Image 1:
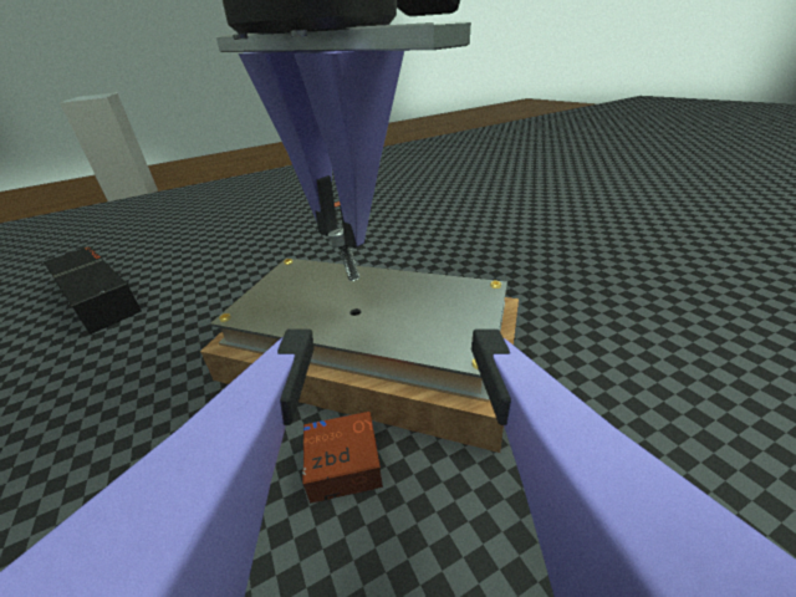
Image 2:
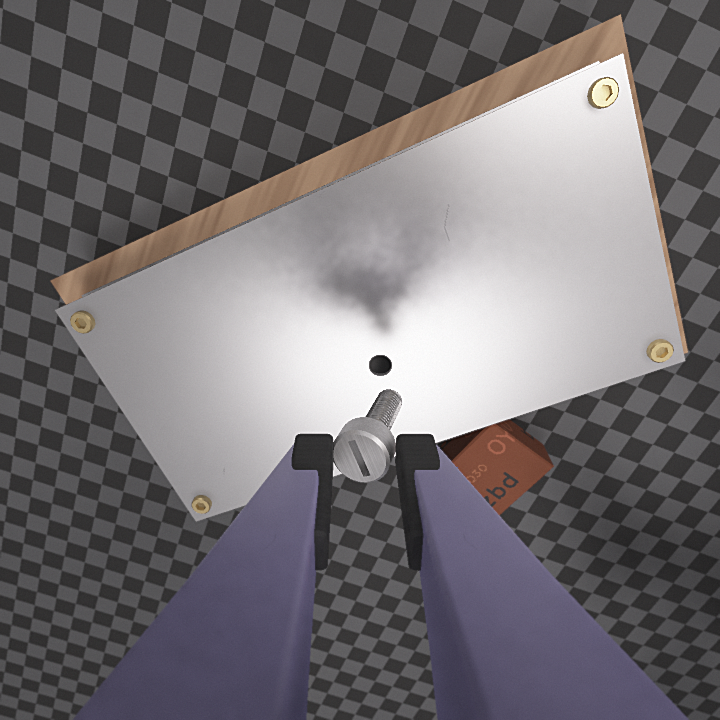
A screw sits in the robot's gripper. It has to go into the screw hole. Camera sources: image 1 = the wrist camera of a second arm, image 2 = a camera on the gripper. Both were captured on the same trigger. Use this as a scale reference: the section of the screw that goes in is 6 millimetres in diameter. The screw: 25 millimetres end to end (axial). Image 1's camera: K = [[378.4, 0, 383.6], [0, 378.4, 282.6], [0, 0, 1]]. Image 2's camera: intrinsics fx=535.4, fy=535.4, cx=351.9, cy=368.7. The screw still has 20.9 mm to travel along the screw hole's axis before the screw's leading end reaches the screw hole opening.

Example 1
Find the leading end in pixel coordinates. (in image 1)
[354, 278]

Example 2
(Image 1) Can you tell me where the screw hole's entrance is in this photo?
[355, 312]

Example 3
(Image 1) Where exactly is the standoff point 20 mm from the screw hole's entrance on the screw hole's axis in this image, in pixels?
[350, 279]

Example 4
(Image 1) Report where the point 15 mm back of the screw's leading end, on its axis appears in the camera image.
[345, 250]

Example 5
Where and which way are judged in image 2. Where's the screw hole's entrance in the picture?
[380, 365]

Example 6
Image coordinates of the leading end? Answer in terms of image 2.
[390, 400]

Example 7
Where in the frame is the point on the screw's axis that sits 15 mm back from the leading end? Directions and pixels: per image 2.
[372, 432]

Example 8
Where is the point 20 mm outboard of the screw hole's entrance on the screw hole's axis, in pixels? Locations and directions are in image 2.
[379, 400]

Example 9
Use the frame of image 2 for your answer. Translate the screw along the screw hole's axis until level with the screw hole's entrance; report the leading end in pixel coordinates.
[389, 363]

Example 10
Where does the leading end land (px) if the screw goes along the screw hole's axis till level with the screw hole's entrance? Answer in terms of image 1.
[359, 313]

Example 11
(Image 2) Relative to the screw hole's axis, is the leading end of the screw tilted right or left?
right

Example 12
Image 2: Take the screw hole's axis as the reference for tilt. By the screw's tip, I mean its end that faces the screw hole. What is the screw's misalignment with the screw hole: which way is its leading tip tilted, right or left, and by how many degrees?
Right, 13.8 degrees

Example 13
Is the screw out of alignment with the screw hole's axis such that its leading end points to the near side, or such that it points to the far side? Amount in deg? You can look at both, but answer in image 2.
far side, 0.7°

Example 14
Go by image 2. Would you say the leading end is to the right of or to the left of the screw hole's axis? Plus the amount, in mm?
right, 2 mm

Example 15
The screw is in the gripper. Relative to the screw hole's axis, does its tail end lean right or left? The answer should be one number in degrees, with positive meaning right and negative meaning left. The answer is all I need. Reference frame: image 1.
-8.2

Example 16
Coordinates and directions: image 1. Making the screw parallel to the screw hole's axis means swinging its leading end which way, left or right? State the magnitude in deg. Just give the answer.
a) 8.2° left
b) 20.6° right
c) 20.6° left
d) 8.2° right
a
